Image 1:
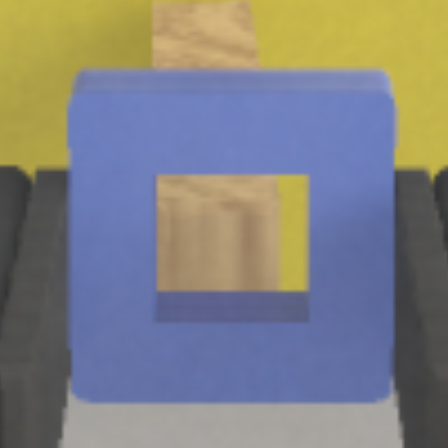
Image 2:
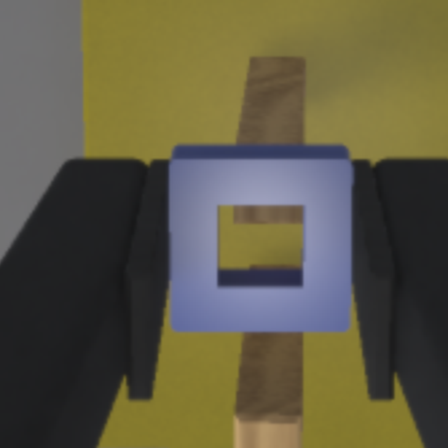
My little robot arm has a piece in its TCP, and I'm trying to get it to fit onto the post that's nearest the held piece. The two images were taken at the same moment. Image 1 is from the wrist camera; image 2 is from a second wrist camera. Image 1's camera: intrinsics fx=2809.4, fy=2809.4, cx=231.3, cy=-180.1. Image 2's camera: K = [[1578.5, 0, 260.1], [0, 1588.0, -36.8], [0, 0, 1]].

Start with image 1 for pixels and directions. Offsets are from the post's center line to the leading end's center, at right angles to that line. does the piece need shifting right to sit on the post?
no

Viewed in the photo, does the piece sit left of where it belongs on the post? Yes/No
No

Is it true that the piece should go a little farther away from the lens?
Yes
